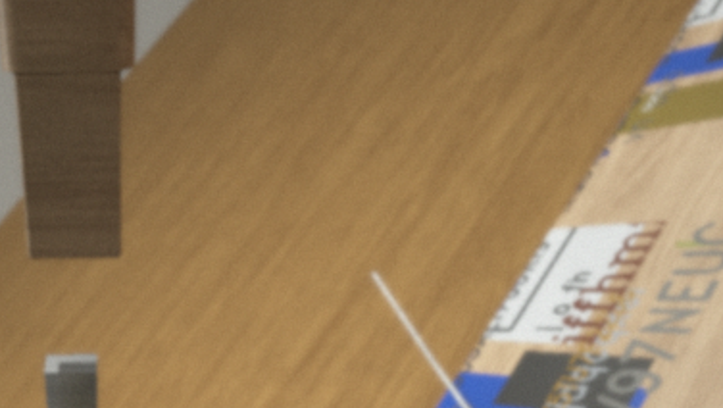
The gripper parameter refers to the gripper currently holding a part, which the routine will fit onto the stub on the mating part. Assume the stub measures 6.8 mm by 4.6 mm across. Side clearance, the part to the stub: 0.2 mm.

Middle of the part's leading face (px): (76, 245)
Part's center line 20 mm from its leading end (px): (69, 70)
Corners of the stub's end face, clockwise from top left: (46, 354), (97, 354), (96, 371), (44, 372)
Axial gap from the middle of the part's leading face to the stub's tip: 1.38 cm
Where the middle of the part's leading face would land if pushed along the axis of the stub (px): (80, 342)
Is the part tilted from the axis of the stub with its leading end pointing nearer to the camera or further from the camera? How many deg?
0°
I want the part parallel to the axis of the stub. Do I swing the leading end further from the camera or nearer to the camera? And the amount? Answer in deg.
0°
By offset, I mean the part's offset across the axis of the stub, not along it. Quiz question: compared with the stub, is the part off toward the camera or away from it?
Away from it
